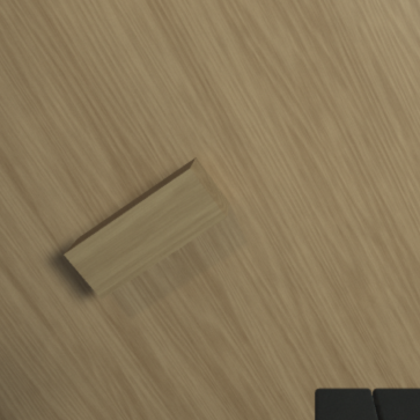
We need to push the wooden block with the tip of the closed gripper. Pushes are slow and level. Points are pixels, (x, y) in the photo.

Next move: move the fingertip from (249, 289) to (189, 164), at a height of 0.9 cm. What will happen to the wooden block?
It slides, and turns counterclockwise by about 45° (seen from above).
